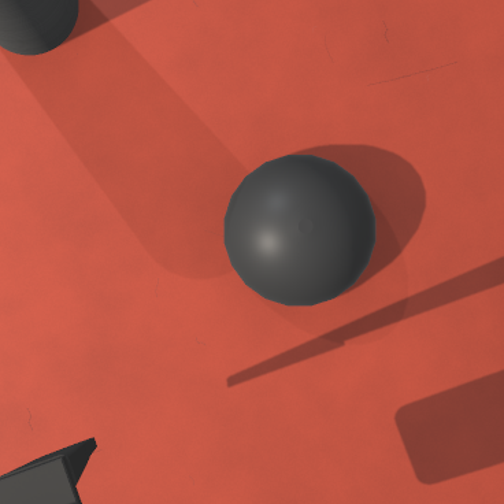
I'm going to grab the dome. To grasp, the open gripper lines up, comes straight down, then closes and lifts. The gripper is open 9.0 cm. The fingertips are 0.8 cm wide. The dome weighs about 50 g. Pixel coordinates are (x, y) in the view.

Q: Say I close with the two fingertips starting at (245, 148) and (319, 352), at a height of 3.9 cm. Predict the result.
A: The fingers miss it, and close on air.
